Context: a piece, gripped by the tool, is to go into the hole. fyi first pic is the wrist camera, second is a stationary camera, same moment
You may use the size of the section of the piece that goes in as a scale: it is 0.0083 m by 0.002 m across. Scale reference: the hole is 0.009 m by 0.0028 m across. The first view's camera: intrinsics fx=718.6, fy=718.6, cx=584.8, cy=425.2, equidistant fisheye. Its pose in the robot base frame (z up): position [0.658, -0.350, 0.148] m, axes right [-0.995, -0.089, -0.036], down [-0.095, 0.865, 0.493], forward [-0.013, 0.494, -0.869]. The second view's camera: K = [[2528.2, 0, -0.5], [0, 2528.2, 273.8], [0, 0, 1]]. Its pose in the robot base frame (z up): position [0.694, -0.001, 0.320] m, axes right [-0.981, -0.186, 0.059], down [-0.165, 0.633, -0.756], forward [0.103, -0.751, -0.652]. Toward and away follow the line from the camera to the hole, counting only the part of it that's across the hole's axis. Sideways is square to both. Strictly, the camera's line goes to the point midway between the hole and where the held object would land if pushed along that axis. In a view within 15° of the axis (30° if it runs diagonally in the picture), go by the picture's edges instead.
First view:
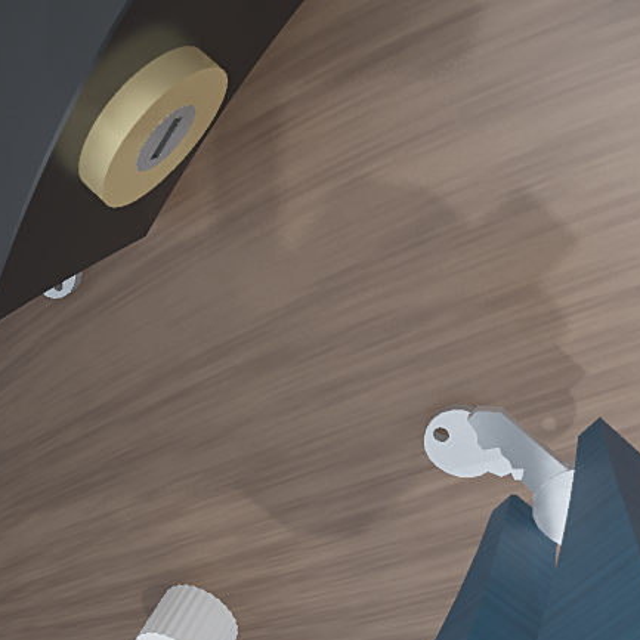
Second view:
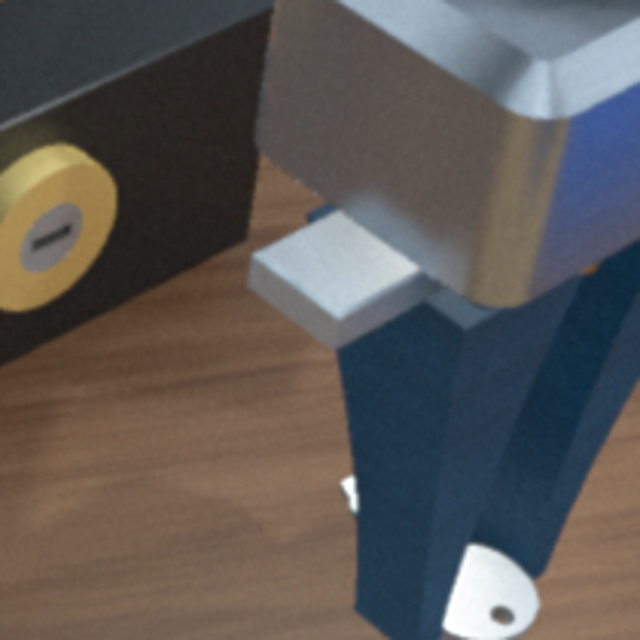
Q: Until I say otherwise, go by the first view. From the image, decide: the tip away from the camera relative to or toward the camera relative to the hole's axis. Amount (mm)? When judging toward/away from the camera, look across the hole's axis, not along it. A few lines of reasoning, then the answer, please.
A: The first view: tip at (472, 412), hole at (165, 138)
The second view: tip at (346, 484), hole at (51, 237)
Let g be the gap along the axis, d the offset away from the first view's camera, and s the offset downward in the first view
s ≈ 0.7 mm
In the first view it looks 68.2 mm out along the axis: 0.93 g + 0.36 d = 68.2
In the second view it looks 0.7 mm across the axis (down is positive): 0.93 d + 0.37 s = 0.7
Solving: g = 73.1 mm, d = 0.5 mm
So: Away, 0.5 mm

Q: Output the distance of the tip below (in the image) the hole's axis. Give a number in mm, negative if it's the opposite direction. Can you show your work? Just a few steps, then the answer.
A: Tip at (472, 412), hole at (165, 138)
Gap along the axis ≈ 73.0 mm
Pushed straight in, it lands at (164, 141)
Its miss has a component of 4.0 px down in the image
Scale that way ≈ 5.91 px/mm
Offset = 4.0 / 5.91 = 0.7 mm
So: 0.7

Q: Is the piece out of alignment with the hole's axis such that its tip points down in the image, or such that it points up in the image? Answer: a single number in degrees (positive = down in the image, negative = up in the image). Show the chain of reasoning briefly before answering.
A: Tip at (472, 412)
20 mm back along its center line: (553, 481)
If it were straight, that would be at (554, 482)
The difference has a component of 0.2 px down in the image
At about 5.44 px/mm, that's 0.2 / 5.44 = 0.0 mm
Its back end leans asin(0.0 / 20) = 0° that way
So: 0

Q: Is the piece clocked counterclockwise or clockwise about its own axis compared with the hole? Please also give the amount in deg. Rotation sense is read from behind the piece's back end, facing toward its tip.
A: Clockwise, 1°

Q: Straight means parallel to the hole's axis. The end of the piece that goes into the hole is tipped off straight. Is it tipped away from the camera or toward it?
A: toward

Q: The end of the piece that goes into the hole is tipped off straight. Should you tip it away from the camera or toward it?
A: away

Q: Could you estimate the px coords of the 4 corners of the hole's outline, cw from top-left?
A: (174, 118), (182, 116), (158, 157), (149, 160)

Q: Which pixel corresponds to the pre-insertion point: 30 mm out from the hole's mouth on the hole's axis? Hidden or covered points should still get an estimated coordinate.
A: (287, 247)

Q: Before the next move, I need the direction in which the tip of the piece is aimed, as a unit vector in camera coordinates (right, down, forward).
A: [-0.69, -0.62, -0.37]

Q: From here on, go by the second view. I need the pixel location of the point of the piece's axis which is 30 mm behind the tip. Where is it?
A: (483, 607)

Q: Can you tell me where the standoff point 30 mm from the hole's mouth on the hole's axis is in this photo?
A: (167, 332)

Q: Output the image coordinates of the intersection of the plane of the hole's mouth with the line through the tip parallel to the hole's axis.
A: (47, 240)

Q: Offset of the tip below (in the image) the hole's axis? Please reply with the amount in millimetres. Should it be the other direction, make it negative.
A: 0.7
